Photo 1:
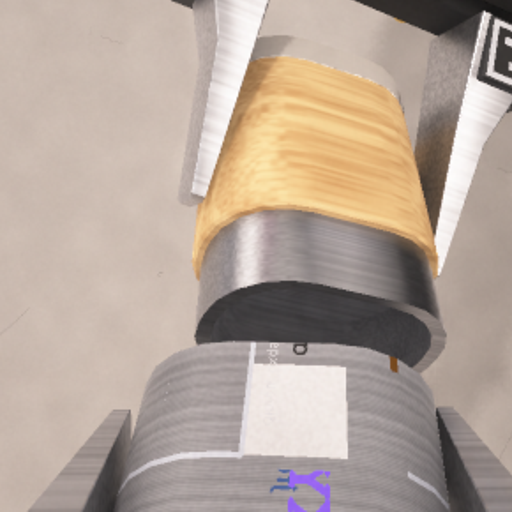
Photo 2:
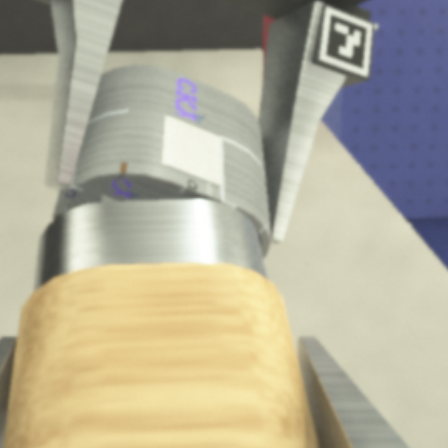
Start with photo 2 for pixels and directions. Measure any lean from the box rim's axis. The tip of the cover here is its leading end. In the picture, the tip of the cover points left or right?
left

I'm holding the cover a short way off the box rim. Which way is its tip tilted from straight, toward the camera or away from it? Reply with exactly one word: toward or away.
away

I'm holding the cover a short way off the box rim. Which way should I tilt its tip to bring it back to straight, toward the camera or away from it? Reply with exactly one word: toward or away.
toward

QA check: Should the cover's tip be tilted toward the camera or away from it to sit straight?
The tip should be tilted 4° toward the camera.

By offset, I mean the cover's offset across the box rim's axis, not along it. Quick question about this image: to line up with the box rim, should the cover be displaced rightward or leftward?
It should be displaced leftward.

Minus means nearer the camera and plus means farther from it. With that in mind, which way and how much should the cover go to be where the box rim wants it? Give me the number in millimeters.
-7 mm
